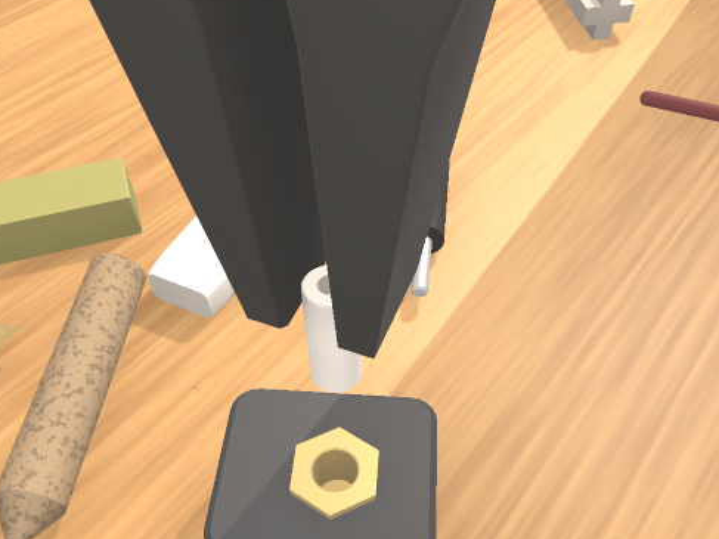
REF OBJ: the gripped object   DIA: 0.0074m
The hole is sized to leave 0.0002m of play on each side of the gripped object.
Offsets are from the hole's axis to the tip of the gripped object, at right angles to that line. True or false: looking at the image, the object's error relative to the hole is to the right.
True
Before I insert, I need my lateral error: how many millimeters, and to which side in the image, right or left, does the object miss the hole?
1 mm, right
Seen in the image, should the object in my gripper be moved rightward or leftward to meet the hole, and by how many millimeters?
Leftward, 1 mm
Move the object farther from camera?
No
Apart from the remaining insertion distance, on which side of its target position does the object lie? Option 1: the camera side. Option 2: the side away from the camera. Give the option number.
2
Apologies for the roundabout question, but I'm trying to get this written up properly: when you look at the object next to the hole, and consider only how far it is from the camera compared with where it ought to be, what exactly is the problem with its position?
It's too far from the camera
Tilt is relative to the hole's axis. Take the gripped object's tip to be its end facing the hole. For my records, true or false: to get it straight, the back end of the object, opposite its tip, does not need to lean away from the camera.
True
